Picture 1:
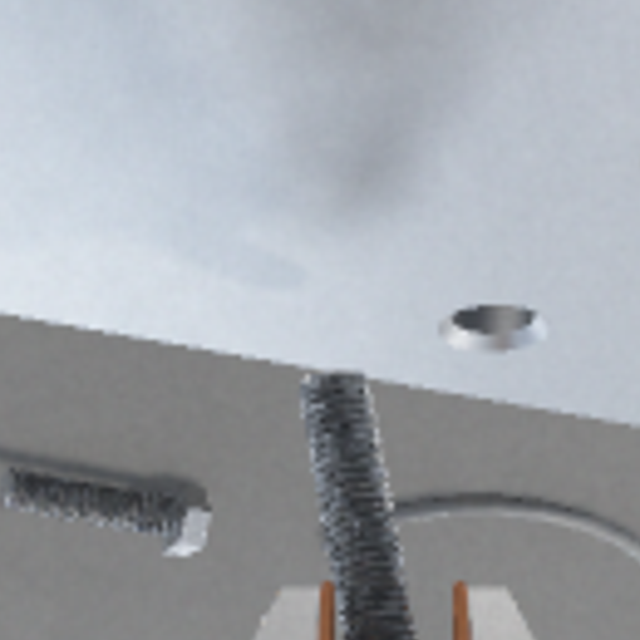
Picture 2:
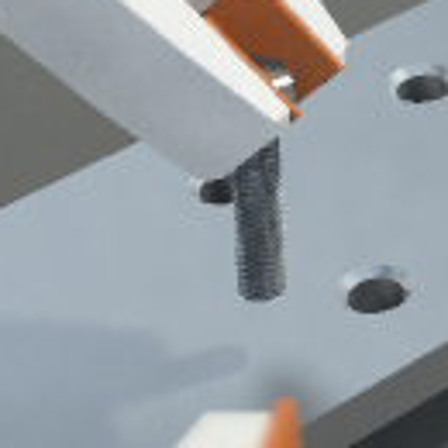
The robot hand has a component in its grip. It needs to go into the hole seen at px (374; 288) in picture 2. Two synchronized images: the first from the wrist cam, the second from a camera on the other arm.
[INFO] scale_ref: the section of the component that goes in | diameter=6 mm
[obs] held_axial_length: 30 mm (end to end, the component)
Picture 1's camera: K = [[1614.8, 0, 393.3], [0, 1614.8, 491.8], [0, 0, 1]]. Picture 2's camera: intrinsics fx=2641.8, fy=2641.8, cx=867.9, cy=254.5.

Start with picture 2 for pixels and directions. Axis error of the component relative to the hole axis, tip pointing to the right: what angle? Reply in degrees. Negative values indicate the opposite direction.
-6

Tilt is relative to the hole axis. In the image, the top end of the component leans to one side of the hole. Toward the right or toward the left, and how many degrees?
Toward the right, 6°

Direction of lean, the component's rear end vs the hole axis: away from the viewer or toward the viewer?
Away

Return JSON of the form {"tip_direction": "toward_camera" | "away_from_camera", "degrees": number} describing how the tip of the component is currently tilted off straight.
{"tip_direction": "toward_camera", "degrees": 9}

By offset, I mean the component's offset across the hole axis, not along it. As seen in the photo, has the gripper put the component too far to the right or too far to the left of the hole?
It has put it too far to the left.

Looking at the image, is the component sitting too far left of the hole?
Yes

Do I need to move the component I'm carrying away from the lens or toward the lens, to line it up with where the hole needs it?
I need to move it away from the lens.

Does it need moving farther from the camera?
Yes.
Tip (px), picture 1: [332, 382]
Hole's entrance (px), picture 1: [493, 329]
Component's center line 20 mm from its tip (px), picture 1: [375, 612]
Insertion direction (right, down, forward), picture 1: [0.00, -0.95, 0.32]
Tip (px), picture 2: [262, 292]
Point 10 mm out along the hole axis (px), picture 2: [365, 227]
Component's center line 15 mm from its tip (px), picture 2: [256, 184]
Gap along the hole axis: 8.1 mm
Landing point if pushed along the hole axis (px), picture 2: [271, 342]
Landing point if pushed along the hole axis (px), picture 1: [333, 293]
